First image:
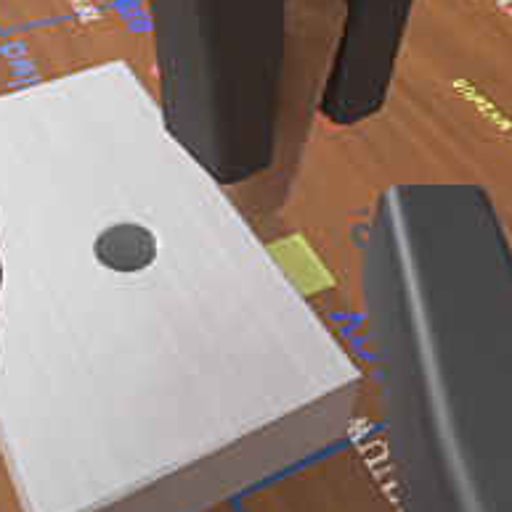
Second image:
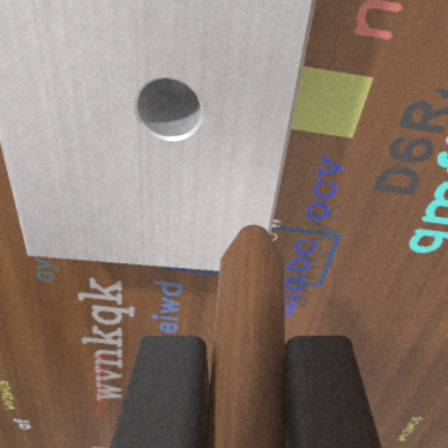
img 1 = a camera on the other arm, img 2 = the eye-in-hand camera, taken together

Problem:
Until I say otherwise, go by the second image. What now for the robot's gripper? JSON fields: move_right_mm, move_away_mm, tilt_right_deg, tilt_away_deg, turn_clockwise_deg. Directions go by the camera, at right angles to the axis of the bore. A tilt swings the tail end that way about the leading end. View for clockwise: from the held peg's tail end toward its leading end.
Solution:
{"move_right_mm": -16.5, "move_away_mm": -13.5, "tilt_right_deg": 1, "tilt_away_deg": -10, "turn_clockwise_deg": 0}
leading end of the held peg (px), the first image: [251, 206]
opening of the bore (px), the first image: [127, 245]
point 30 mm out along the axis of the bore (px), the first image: [122, 122]
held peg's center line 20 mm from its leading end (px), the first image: [270, 133]
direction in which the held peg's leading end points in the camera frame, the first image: [-0.08, 0.65, 0.75]
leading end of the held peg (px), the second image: [253, 233]
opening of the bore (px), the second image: [168, 110]
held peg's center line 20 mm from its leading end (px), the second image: [249, 335]
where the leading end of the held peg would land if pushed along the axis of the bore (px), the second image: [252, 182]
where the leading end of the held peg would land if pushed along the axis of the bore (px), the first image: [245, 265]
